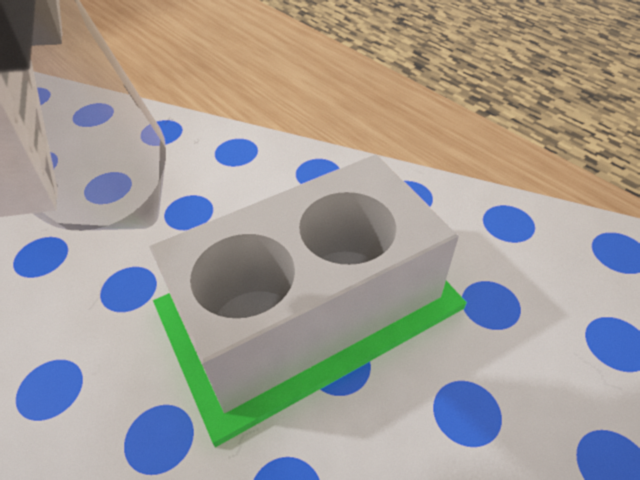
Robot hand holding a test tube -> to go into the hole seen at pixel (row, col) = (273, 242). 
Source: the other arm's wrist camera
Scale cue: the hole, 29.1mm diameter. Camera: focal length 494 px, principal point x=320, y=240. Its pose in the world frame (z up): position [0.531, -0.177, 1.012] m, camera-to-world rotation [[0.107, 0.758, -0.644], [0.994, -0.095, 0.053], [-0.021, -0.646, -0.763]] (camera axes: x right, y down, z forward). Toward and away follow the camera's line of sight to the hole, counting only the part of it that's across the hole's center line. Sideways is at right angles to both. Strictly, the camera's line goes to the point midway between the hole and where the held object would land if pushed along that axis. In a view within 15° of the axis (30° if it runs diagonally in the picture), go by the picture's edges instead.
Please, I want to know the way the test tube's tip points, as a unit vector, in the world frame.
[-0.33, 0.07, -0.94]

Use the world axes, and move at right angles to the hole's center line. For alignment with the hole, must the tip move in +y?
yes

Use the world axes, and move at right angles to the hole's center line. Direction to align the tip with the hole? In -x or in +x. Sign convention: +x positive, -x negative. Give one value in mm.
-3.3

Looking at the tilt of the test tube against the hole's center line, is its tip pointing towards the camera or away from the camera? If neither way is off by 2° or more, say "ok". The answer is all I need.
away

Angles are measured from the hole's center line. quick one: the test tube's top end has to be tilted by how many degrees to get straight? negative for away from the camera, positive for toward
-17.4°

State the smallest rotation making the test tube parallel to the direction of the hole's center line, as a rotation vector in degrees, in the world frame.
[-4, -19, 0]

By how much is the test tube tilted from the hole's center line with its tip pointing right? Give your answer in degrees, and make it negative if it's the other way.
9.2

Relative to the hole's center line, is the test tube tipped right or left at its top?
left

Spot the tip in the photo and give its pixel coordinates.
x=144, y=215

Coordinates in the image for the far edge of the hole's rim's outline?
x=228, y=236

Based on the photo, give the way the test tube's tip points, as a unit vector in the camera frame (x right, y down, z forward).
[0.05, 0.35, 0.93]

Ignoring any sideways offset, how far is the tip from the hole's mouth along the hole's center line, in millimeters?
29.6 mm

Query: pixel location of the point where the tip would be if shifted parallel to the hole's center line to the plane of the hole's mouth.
x=176, y=289

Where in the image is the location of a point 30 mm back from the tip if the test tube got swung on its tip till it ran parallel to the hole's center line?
x=96, y=101

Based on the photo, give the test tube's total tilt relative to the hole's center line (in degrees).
19.6°
